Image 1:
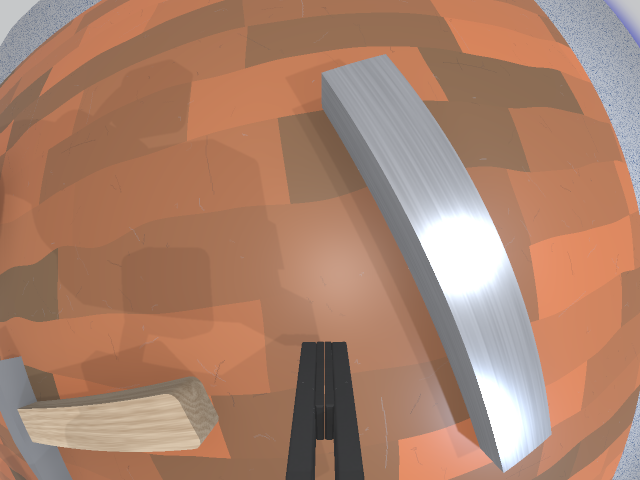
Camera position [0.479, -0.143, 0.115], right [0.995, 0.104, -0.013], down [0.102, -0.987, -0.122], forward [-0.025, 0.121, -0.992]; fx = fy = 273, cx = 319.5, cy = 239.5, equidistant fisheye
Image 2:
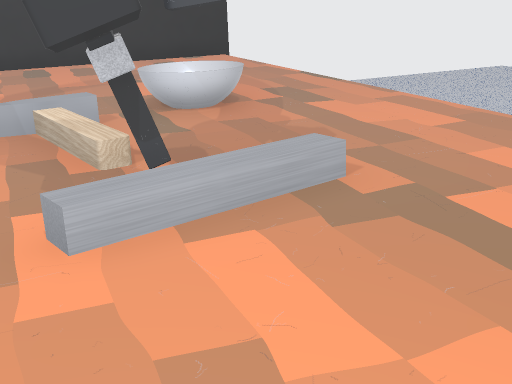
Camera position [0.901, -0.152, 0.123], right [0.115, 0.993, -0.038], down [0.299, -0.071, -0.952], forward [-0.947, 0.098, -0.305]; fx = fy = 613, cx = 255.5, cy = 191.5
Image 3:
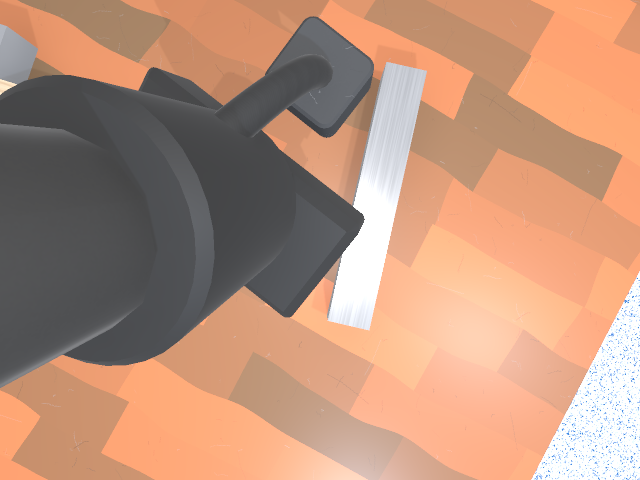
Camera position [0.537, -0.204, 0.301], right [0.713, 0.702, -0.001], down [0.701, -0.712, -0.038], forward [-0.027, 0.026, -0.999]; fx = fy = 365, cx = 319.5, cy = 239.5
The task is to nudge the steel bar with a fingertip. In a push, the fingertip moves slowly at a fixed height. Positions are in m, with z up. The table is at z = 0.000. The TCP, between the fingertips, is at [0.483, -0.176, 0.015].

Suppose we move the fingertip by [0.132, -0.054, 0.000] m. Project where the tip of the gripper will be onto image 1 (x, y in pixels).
[546, 436]

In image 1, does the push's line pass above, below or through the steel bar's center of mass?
Below it

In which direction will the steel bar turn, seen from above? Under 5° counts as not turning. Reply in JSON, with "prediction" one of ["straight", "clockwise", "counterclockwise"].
{"prediction": "counterclockwise"}

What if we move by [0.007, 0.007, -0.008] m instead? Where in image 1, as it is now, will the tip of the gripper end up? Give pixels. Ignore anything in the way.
[344, 338]

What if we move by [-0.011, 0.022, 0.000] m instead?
[302, 297]

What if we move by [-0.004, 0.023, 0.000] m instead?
[319, 298]

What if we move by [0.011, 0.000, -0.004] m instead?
[351, 357]

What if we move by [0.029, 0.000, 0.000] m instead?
[399, 362]
